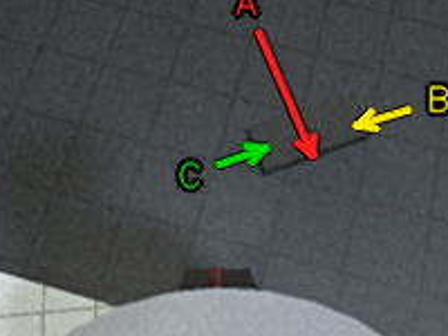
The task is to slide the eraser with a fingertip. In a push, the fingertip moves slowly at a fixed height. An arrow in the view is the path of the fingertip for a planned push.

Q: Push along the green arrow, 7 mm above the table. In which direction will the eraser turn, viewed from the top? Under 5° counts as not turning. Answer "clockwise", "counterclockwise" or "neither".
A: neither
